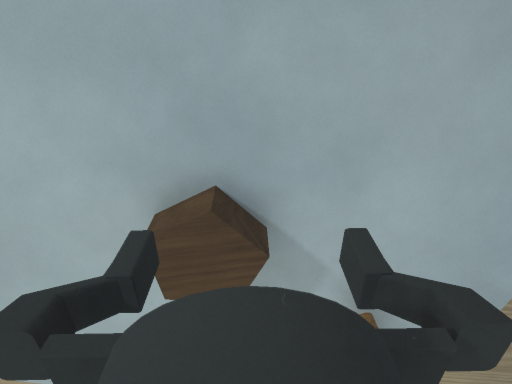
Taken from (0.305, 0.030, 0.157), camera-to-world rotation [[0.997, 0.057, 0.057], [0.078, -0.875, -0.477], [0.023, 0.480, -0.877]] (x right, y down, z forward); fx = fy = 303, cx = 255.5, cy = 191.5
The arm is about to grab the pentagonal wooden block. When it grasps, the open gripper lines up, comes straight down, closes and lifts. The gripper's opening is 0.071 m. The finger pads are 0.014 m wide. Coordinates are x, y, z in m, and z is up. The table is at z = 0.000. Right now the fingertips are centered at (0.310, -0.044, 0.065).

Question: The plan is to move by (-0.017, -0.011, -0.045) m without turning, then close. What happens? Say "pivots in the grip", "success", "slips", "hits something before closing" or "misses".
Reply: slips

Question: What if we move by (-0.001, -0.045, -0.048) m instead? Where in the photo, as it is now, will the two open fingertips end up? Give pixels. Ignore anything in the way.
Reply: (181, 255) and (301, 253)

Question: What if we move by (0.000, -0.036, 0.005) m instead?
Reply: (160, 321) and (326, 319)

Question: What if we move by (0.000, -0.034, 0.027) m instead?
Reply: (144, 370) and (341, 366)

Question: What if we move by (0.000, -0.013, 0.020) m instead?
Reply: (144, 312) and (348, 309)
